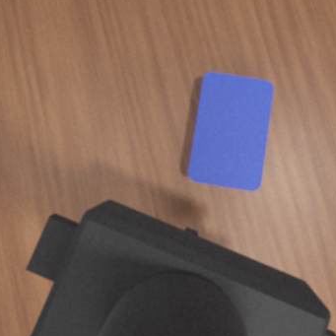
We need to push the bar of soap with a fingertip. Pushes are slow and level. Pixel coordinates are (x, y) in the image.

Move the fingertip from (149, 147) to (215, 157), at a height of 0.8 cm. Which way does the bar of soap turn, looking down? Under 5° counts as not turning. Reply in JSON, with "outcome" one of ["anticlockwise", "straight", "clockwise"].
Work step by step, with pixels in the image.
In the image, it goes mostly right.
The center of mass is at (229, 131).
The push's line passes below the center of mass.
Pushing right, below the center of mass, turns it counterclockwise.
Answer: {"outcome": "anticlockwise"}
